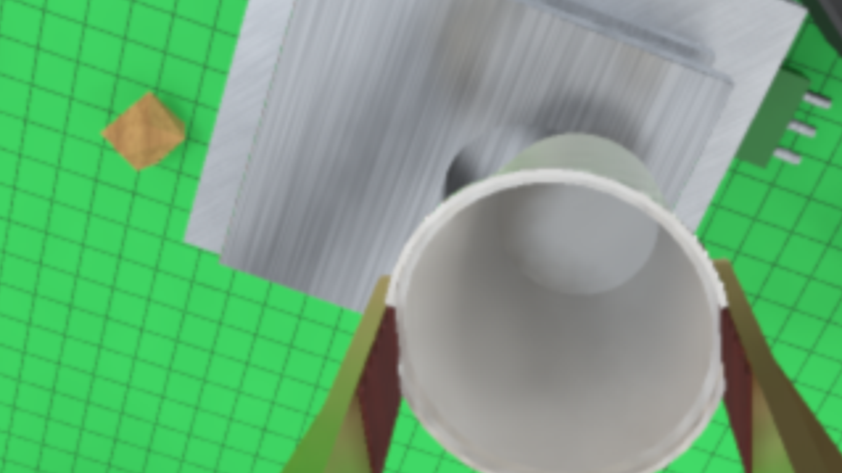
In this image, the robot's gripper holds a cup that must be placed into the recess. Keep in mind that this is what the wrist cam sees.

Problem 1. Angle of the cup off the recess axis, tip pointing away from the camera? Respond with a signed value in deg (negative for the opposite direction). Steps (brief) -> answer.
If it were straight, the cup would be seen about 27° from end-on
It's seen about 19° from end-on
Its rear end leans 27 - 19 = 8° nearer to the camera, so its tip points further from the camera
Answer: 8

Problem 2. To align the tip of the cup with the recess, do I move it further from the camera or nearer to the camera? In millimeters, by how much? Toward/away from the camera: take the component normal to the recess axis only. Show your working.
Tip at [576, 216], recess at [523, 201]
Gap along the axis ≈ 15.5 mm
Pushed straight in, it lands at [575, 186]
Its miss has a component of 16.7 px nearer to the camera
Scale that way ≈ 3.9 px/mm
Offset = 16.7 / 3.9 = 4.3 mm
Answer: Further, 4.3 mm

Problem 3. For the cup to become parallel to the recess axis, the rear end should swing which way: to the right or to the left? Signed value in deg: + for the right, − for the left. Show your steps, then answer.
Tip at [576, 216]
50 mm back along its center line: [556, 322]
If it were straight, that would be at [584, 364]
The difference has a component of 29.4 px to the left
At about 6.46 px/mm, that's 29.4 / 6.46 = 4.6 mm
Its rear end leans asin(4.6 / 50) = 5° that way, so its tip points to the right
Answer: 5
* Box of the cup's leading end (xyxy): [492, 133, 663, 297]
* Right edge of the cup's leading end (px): [663, 221]
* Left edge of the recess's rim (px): [441, 199]
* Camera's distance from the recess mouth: 19.3 cm
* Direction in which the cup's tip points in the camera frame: [0.14, -0.18, 0.97]
